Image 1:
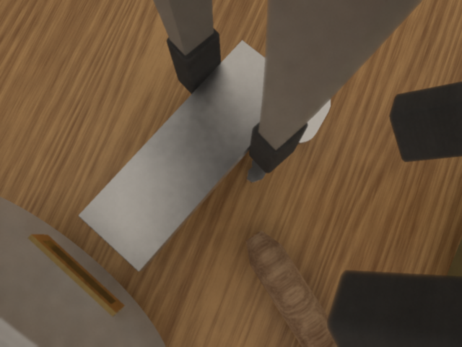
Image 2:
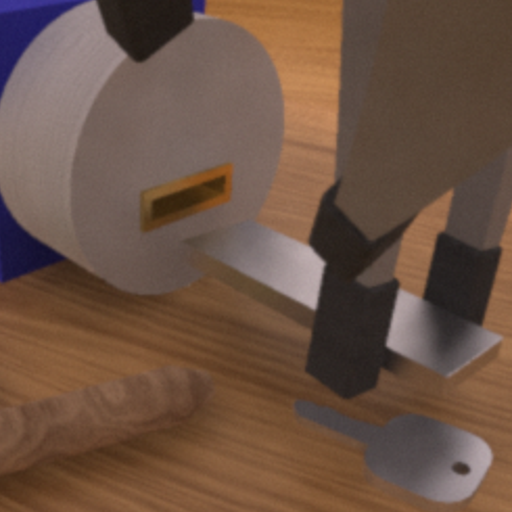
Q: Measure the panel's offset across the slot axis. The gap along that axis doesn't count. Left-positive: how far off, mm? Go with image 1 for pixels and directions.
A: -1.1 mm
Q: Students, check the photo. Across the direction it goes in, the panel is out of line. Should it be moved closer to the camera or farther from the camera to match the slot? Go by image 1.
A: Closer
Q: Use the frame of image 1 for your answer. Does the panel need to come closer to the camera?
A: Yes.
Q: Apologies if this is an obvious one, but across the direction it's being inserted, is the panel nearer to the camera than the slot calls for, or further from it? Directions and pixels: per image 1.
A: further
